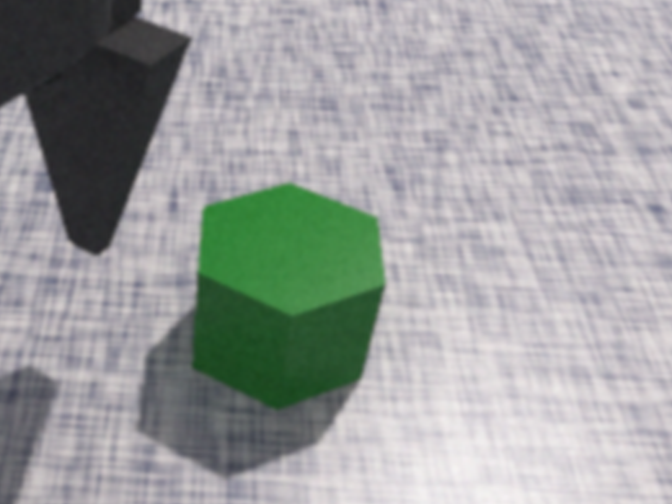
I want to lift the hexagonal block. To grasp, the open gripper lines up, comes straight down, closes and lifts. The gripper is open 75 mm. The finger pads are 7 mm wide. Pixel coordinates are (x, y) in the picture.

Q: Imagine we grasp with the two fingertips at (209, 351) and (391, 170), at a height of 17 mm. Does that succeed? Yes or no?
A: Yes
